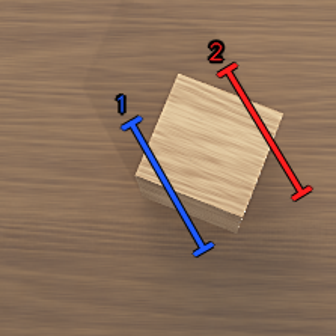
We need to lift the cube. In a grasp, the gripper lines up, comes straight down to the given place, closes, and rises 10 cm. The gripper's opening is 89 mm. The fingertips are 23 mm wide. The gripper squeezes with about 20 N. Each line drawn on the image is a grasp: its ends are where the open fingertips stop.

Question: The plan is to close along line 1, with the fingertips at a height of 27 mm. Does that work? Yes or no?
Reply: No
